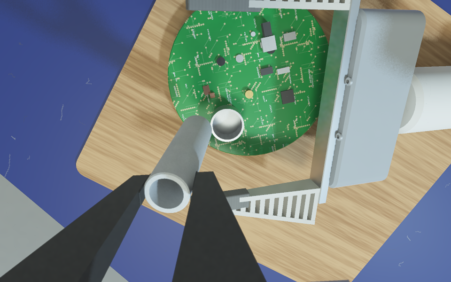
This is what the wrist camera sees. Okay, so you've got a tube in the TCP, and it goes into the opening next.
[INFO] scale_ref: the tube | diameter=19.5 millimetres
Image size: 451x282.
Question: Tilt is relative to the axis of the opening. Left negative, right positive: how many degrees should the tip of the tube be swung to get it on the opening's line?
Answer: -6°
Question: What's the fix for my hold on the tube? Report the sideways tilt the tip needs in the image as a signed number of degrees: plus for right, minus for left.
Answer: -6°
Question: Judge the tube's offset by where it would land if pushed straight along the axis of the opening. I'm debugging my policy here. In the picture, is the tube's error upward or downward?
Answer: Upward
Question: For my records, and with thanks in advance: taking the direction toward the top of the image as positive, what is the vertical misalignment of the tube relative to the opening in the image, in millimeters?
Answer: +2.7 mm
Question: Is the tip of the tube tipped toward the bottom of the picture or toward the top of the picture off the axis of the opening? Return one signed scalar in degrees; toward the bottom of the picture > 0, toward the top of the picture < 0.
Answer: -5
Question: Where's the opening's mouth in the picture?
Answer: (227, 125)
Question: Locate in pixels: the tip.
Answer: (196, 129)
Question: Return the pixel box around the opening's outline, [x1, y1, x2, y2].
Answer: [212, 111, 242, 139]
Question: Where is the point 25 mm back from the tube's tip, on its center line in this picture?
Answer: (189, 145)
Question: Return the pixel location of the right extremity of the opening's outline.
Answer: (242, 125)
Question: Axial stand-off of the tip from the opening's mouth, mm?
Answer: Can't tell exactly from nearly end-on: about 9 to 32 mm. A look from the side would settle it.
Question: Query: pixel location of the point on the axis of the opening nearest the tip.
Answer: (228, 133)
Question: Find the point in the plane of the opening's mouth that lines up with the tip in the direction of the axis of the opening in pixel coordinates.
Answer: (198, 122)
